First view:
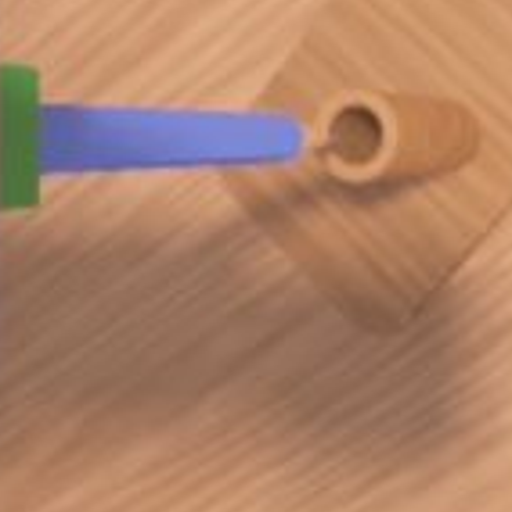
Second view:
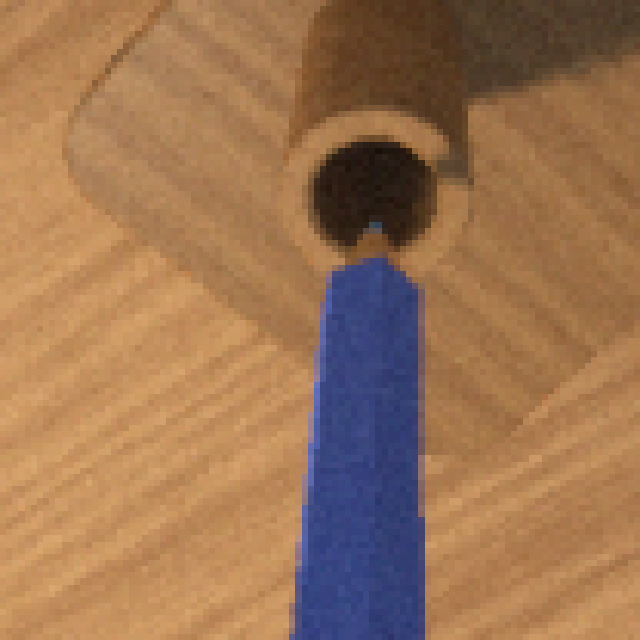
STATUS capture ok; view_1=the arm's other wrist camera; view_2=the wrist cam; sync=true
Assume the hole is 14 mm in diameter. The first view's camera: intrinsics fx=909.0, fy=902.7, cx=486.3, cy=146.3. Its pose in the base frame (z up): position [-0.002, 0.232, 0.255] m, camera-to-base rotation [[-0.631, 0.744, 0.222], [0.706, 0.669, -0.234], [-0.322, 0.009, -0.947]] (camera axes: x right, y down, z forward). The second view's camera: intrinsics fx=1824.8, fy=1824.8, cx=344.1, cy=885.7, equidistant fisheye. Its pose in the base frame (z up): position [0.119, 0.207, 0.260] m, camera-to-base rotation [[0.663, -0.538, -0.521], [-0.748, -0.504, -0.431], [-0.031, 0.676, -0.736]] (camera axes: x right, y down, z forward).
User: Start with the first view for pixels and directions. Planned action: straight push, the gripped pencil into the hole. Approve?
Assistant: Yes. It's lined up and straight, so guide it straight in.
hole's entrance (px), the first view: (353, 135)
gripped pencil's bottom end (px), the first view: (333, 138)
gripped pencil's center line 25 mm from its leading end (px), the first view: (270, 138)
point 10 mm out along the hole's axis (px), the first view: (332, 135)
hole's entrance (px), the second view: (375, 199)
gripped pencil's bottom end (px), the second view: (374, 224)
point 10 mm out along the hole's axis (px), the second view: (373, 232)
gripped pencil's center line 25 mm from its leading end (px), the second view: (369, 321)
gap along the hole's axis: 9.7 mm
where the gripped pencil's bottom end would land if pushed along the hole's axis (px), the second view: (375, 193)
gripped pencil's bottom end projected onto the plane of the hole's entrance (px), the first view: (353, 138)
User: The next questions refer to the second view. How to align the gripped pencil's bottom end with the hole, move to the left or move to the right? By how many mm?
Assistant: 0.0 mm
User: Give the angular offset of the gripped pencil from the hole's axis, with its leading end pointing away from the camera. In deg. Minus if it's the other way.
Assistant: 0.0
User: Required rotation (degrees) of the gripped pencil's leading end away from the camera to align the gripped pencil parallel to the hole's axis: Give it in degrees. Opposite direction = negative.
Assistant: 0.0
